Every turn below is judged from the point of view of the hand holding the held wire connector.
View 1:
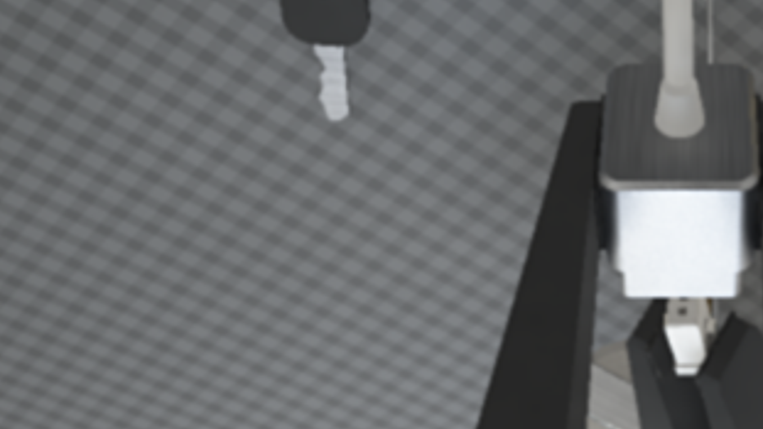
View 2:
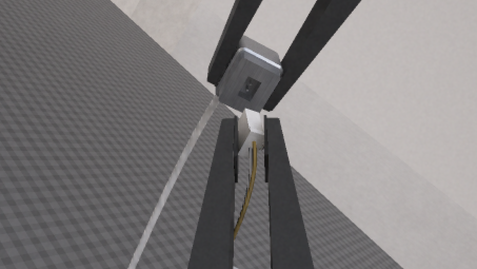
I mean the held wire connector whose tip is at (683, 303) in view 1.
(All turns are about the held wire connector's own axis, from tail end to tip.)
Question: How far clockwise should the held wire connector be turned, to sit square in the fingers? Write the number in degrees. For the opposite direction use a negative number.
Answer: -26.5
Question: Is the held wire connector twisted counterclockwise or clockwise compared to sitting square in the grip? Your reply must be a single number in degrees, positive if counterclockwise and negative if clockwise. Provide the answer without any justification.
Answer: -26.5
